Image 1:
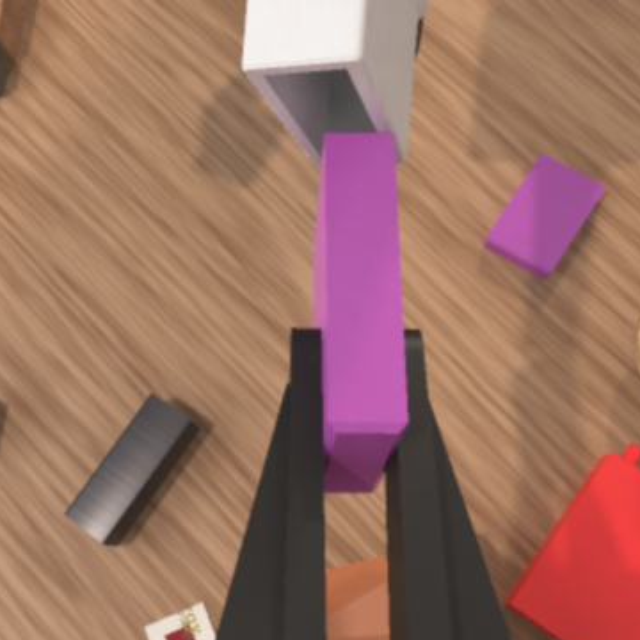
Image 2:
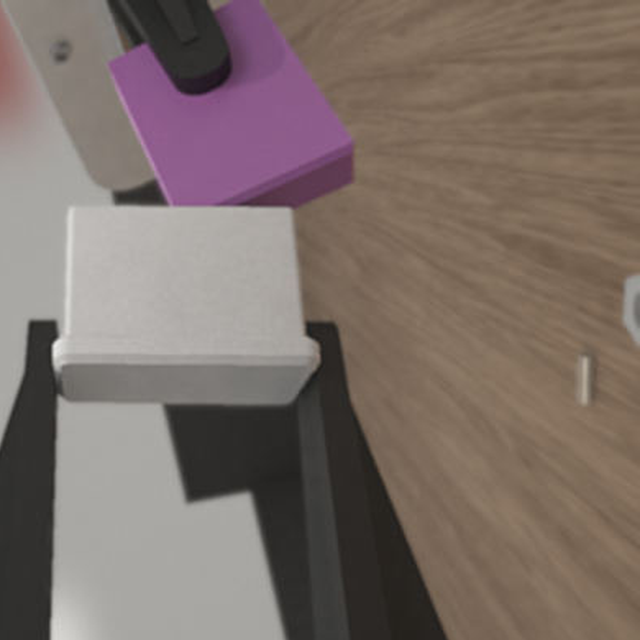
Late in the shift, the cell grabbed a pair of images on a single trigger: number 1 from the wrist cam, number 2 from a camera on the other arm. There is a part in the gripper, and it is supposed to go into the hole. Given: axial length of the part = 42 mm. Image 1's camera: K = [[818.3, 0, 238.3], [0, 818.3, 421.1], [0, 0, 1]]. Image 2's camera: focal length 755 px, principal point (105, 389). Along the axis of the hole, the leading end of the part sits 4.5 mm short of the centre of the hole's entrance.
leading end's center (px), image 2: (271, 204)
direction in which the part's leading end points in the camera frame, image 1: [0.03, -0.94, 0.34]
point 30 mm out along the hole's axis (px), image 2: (172, 79)
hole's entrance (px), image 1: (333, 122)
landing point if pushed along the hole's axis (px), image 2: (273, 229)
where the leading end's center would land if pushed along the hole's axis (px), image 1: (351, 161)
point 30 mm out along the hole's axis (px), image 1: (314, 354)
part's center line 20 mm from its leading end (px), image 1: (352, 315)
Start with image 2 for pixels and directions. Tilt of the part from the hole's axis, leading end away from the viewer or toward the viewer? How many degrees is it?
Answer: 6° toward
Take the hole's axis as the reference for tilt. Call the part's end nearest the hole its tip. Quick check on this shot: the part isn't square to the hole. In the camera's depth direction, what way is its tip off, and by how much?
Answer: Toward the camera, 6°
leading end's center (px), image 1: (349, 192)
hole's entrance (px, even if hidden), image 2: (177, 231)
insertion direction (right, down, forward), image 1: [0.08, -1.00, 0.02]
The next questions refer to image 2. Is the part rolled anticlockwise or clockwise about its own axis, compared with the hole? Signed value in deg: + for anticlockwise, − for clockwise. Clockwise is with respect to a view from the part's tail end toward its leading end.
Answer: -17
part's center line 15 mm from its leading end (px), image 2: (235, 140)
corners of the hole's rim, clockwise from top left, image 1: (262, 75), (346, 68), (390, 159), (324, 162)
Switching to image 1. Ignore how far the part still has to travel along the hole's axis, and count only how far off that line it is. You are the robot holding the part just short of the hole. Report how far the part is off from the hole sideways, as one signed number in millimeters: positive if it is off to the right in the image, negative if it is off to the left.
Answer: +2.9 mm
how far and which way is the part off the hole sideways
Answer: 2.9 mm right
